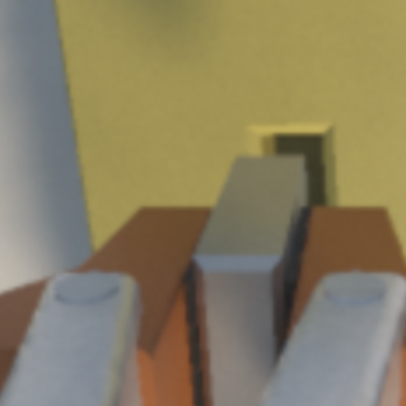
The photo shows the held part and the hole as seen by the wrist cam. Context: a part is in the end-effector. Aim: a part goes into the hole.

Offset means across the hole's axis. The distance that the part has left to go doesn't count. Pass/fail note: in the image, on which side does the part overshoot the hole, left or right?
Left
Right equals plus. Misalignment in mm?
-1.6 mm
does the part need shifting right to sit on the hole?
yes
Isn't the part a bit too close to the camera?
Yes
